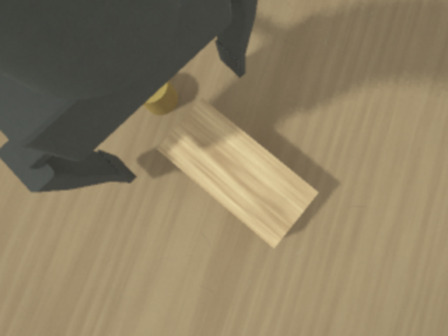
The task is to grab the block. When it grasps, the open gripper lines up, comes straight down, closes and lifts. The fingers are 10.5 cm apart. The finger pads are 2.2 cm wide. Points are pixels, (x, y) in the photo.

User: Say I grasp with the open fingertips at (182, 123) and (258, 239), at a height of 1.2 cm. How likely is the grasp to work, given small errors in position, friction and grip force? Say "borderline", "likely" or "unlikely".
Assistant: unlikely
